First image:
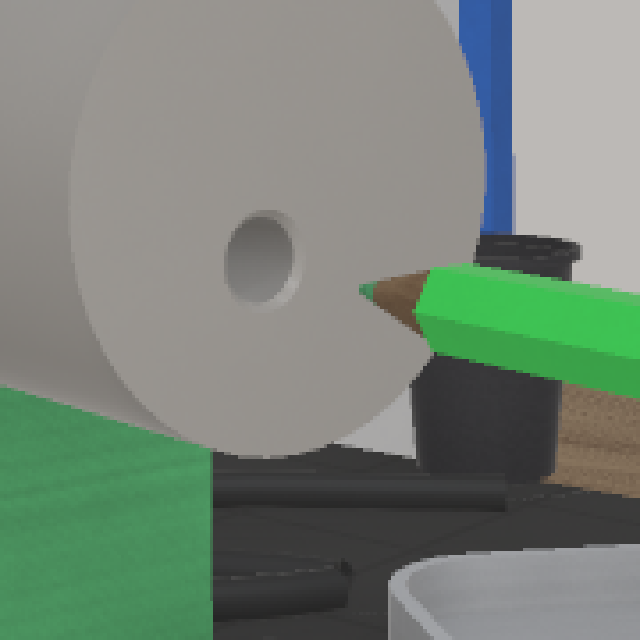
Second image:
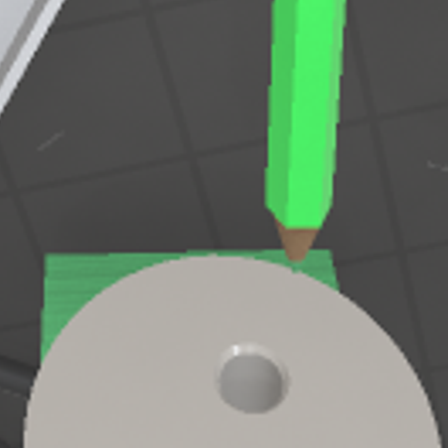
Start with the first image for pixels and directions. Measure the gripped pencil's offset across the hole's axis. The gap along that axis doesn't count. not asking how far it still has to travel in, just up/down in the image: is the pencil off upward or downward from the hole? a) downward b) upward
a
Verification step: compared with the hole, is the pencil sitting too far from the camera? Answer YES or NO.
NO
